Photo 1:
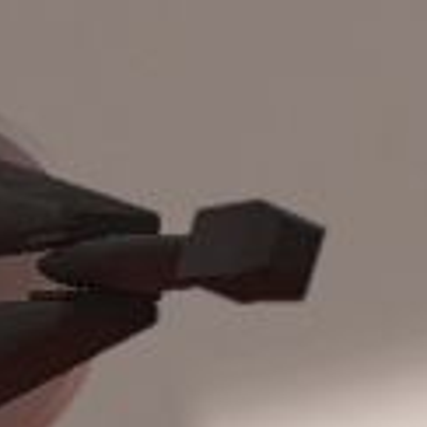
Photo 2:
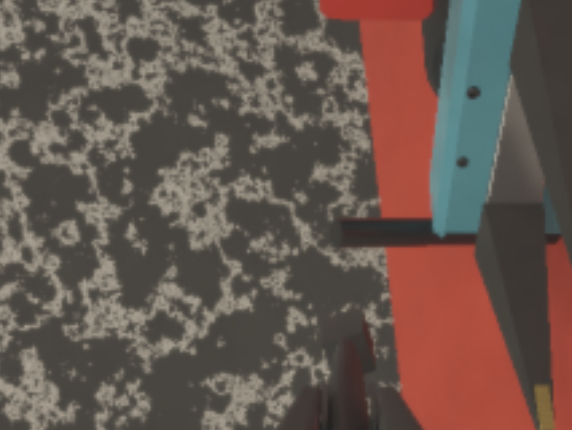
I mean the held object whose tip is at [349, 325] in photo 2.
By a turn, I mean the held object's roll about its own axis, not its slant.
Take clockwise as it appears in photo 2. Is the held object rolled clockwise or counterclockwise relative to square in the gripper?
counterclockwise
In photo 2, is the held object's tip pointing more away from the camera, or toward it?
away
